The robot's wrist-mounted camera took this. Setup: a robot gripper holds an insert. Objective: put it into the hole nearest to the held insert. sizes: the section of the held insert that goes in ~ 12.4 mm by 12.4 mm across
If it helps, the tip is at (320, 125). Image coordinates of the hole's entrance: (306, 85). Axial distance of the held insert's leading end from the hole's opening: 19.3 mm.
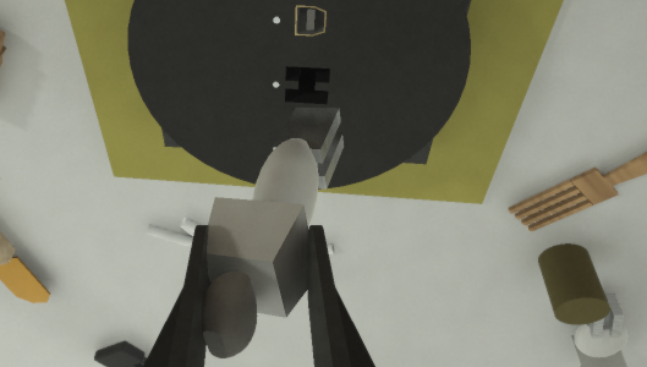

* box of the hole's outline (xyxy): [284, 66, 330, 104]
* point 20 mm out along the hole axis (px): (303, 127)
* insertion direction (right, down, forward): [0.11, -0.68, 0.72]
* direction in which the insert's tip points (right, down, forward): [0.34, -0.58, 0.74]
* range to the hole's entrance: 17.1 cm
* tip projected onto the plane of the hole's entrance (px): (322, 85)
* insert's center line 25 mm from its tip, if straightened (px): (317, 190)
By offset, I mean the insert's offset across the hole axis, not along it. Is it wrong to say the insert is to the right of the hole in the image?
No
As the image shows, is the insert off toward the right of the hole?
Yes
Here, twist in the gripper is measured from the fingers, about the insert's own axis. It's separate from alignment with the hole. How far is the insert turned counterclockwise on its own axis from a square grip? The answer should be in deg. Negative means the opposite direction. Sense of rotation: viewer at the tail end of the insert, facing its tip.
12
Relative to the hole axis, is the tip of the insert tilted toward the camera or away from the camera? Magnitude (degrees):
6 degrees away
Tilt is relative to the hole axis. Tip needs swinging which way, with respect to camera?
Toward the camera.
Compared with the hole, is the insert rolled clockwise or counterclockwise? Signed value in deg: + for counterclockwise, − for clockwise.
12
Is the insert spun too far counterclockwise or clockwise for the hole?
Counterclockwise
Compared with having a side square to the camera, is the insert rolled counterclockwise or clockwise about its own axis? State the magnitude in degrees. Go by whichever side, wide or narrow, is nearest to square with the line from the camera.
29 degrees counterclockwise
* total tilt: 14 degrees
